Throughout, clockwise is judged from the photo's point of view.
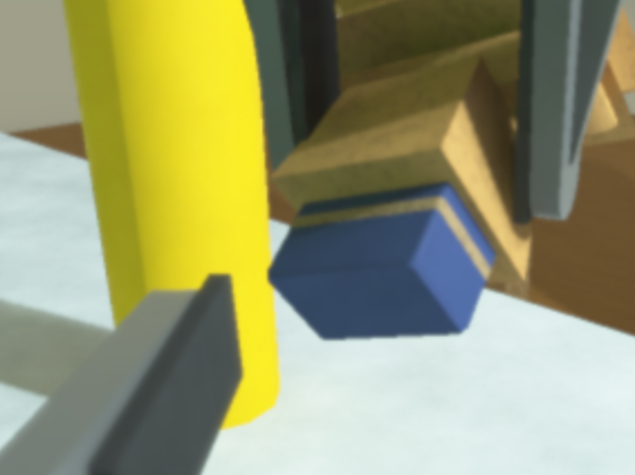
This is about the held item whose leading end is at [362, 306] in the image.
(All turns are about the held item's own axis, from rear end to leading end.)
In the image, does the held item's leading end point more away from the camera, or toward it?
toward
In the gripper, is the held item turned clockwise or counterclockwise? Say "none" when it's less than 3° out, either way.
counterclockwise
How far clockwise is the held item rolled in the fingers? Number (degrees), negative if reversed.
-20
